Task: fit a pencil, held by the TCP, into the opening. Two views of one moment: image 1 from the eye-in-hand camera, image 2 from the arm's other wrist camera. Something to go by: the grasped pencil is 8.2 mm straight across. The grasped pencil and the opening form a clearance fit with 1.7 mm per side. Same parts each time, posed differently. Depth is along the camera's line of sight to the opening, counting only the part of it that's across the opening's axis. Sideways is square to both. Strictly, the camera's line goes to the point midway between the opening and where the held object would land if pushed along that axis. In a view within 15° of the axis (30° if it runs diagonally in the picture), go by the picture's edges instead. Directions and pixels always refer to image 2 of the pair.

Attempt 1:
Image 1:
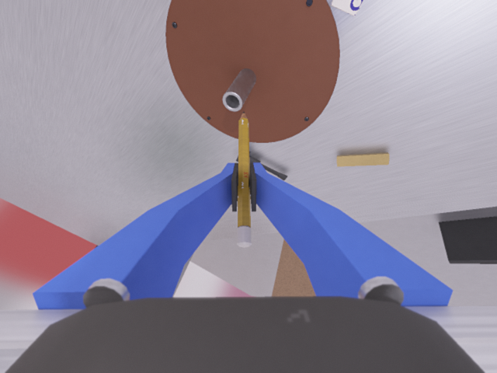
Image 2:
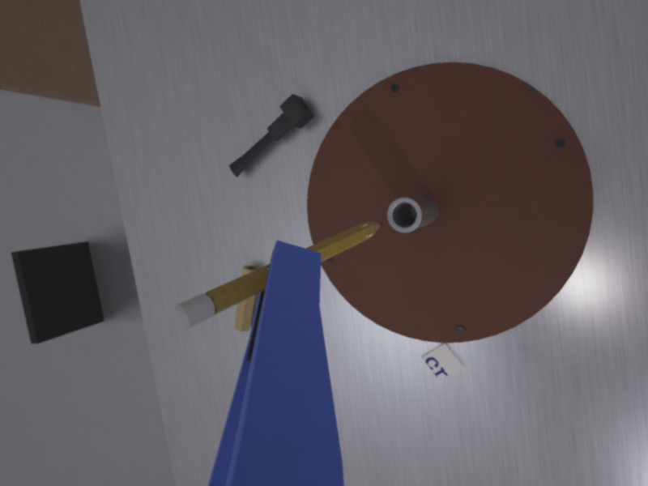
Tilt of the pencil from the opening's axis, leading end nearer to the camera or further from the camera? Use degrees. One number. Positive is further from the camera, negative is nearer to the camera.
-18.4

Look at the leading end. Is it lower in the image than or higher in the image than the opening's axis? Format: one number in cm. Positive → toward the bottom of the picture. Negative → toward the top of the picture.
0.08

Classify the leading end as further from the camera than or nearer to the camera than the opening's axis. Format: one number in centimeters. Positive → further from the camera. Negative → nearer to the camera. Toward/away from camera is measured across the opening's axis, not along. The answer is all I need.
1.18

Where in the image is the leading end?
(381, 223)

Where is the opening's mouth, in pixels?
(403, 215)

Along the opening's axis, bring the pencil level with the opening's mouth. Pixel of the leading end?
(381, 223)

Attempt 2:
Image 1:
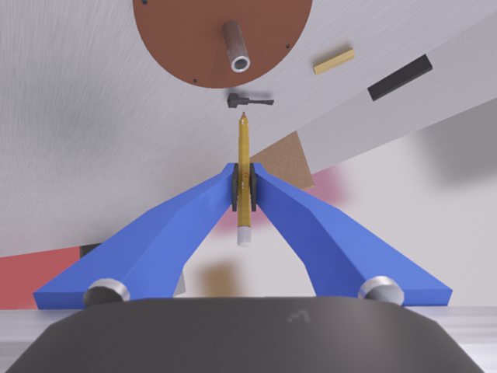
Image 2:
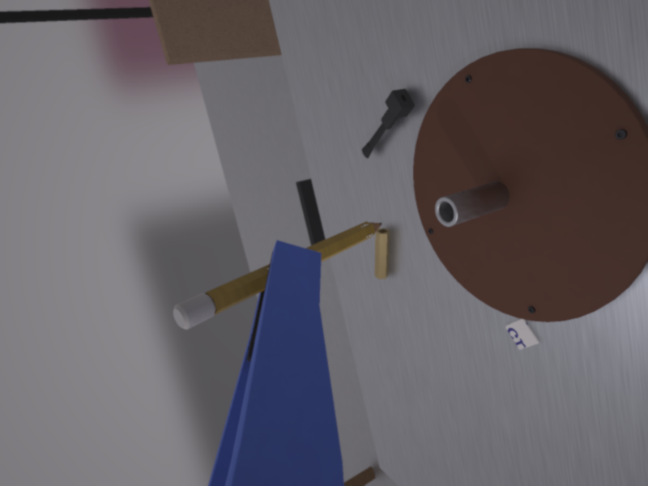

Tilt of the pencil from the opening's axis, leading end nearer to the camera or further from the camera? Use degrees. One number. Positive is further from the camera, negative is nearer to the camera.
19.3

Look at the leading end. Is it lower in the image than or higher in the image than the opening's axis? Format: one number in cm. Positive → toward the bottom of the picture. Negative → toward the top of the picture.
-0.45

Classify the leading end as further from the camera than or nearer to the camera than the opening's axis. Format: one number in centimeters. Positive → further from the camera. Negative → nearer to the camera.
-0.69

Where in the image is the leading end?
(381, 223)

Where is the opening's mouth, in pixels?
(445, 212)

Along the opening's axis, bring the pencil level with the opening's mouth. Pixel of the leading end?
(451, 201)

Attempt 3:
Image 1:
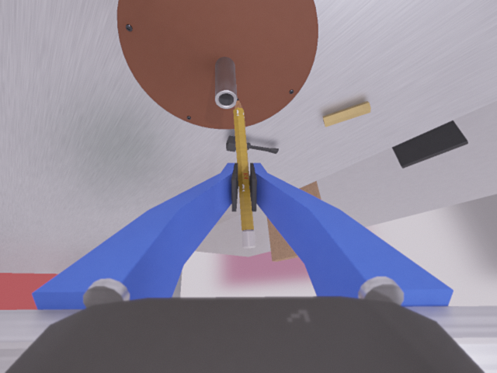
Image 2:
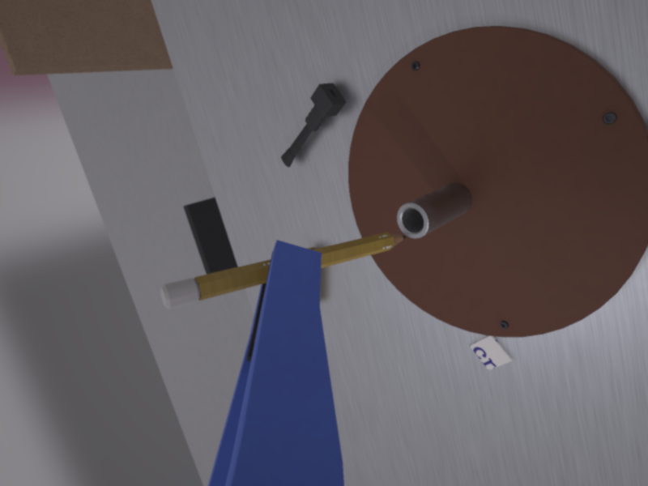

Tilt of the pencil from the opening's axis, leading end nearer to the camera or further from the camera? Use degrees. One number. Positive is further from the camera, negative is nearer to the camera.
-5.6

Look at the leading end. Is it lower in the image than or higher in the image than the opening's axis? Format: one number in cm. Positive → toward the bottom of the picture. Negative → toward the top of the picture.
0.51

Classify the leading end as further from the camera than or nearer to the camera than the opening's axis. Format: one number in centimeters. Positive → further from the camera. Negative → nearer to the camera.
0.73

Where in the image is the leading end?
(405, 236)

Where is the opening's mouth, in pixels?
(411, 221)

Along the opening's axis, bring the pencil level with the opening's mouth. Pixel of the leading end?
(405, 236)
